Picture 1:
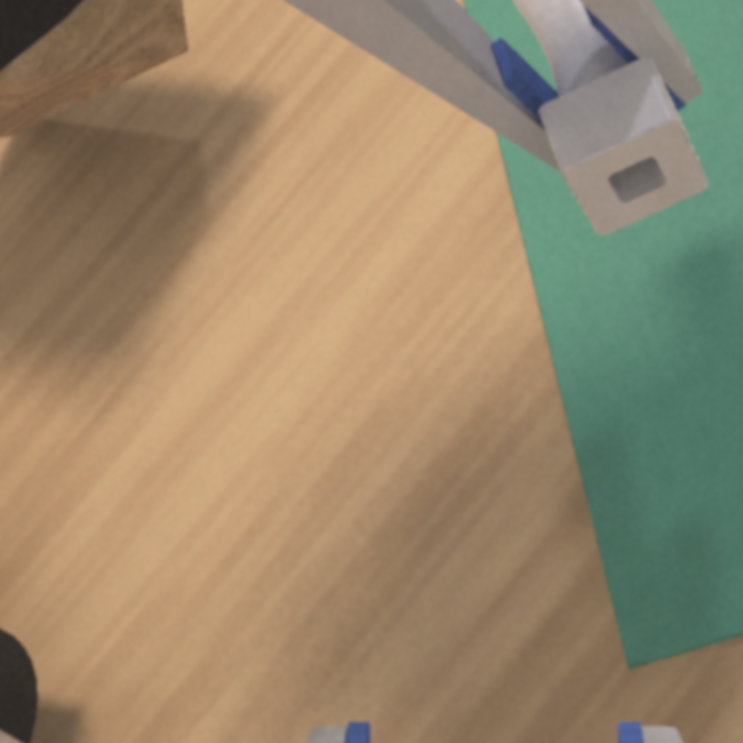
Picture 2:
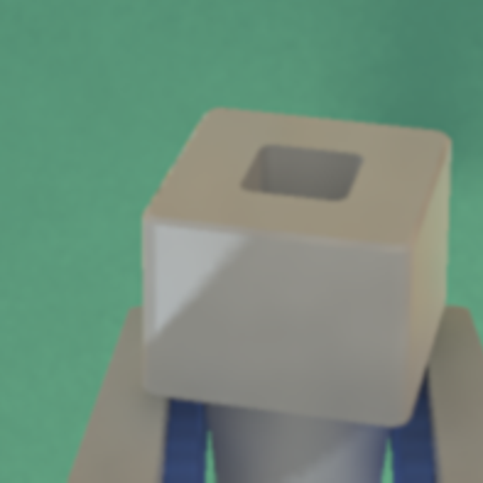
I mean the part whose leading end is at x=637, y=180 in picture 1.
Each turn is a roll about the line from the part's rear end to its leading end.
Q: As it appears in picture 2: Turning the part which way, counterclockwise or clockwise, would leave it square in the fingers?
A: Counterclockwise
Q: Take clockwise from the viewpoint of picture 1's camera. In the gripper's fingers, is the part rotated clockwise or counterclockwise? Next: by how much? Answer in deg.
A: 12 deg clockwise
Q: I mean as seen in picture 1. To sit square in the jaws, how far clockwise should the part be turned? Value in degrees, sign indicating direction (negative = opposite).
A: -12
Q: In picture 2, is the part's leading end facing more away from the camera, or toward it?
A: Toward
